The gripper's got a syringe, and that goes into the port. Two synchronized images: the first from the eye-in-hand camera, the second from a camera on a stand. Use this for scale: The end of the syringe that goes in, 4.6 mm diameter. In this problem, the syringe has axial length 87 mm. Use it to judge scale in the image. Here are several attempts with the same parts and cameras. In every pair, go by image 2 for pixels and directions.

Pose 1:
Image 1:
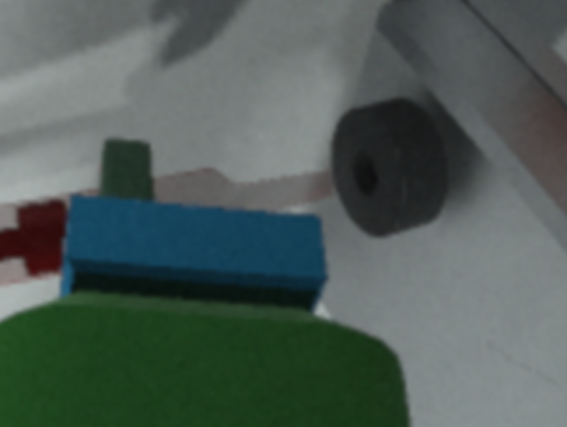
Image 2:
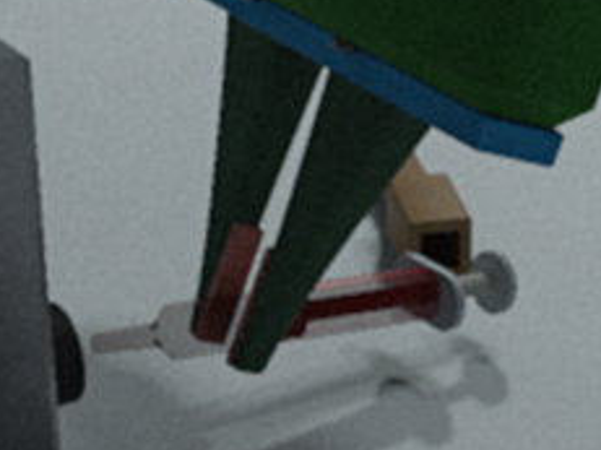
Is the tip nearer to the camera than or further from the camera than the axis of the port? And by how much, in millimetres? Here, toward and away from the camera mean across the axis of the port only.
Nearer, 0.1 mm
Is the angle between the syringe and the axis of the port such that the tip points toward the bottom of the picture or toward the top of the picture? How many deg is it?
Up, 5°
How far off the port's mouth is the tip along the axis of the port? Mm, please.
5.8 mm

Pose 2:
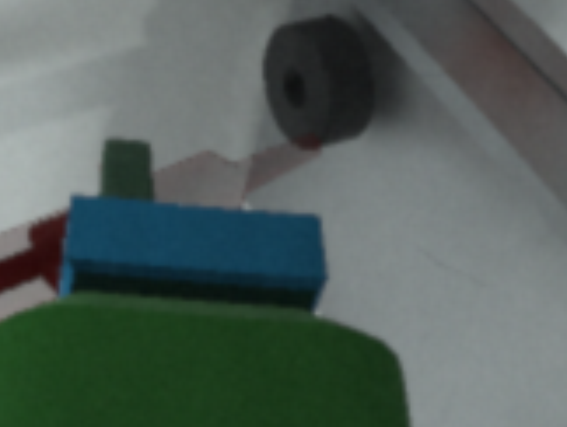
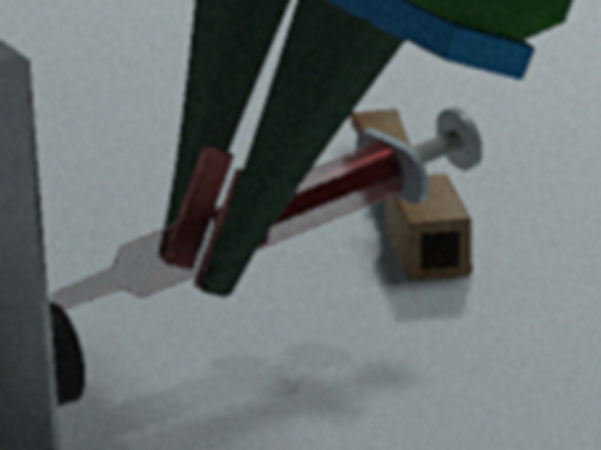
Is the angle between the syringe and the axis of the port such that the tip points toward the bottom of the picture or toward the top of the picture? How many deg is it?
Down, 8°
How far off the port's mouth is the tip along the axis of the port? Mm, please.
0.4 mm

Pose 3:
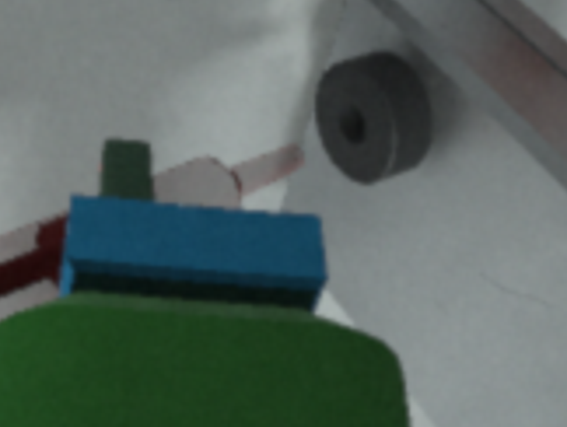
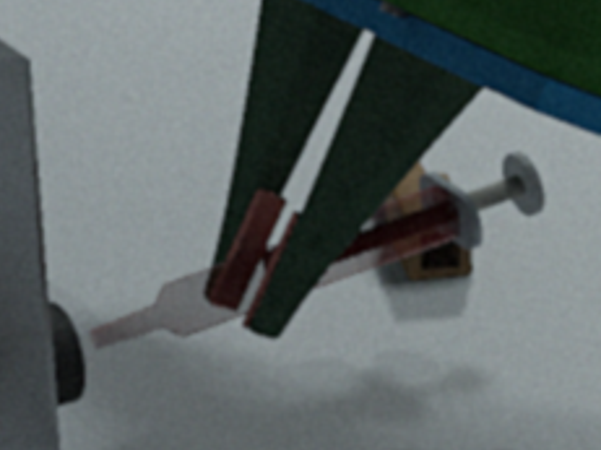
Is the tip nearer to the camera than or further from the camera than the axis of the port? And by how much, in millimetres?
Further, 5.1 mm
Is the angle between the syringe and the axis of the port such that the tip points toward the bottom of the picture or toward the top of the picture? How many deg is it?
Down, 6°
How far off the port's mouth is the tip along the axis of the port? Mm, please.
7.6 mm

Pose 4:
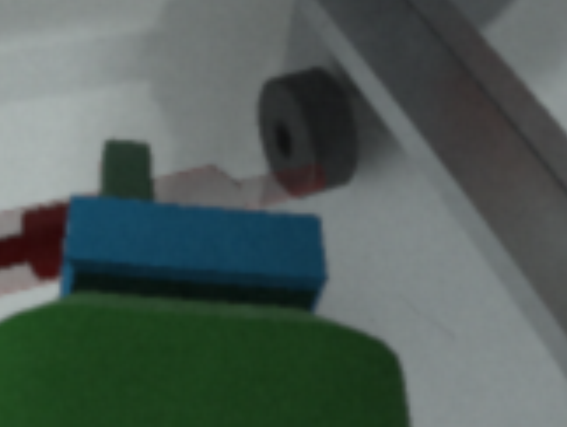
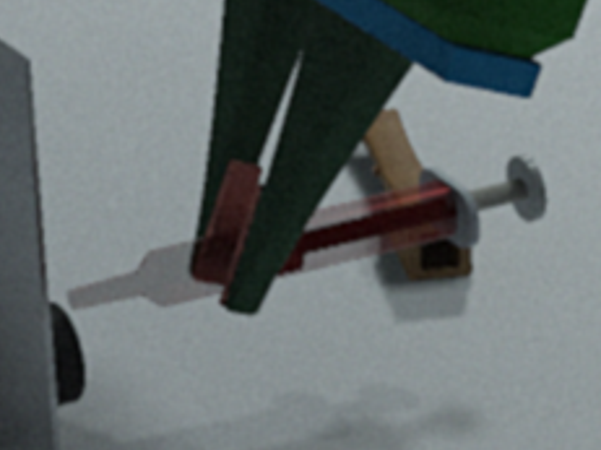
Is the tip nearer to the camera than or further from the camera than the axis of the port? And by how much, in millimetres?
Nearer, 8.0 mm
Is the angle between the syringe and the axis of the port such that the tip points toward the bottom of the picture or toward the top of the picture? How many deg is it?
0°
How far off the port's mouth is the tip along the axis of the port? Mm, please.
0.3 mm
